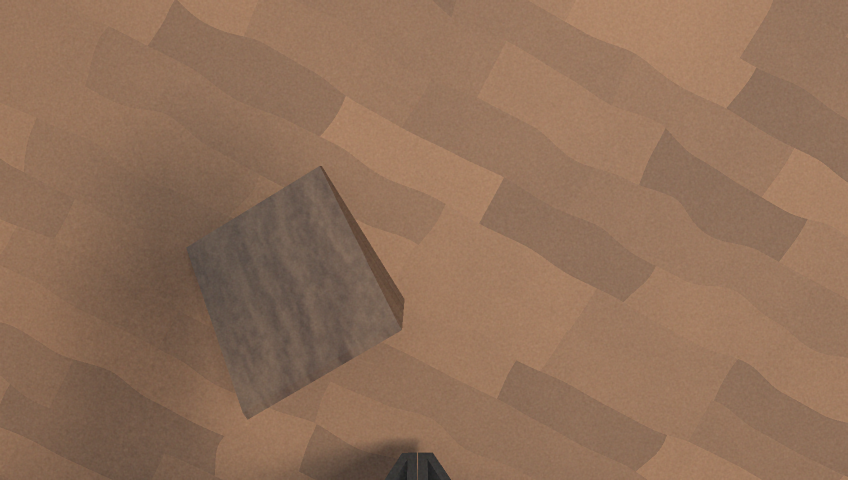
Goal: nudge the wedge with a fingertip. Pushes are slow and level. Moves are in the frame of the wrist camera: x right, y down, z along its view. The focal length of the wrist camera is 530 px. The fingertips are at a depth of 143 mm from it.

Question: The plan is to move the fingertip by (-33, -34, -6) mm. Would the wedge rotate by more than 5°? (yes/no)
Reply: yes

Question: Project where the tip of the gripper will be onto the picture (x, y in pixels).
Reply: (289, 354)

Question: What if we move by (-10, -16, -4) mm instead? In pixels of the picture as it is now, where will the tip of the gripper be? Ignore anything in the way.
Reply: (380, 422)

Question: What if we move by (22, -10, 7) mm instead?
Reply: (496, 429)

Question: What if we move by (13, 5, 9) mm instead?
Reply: (464, 475)

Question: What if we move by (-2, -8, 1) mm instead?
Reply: (411, 445)
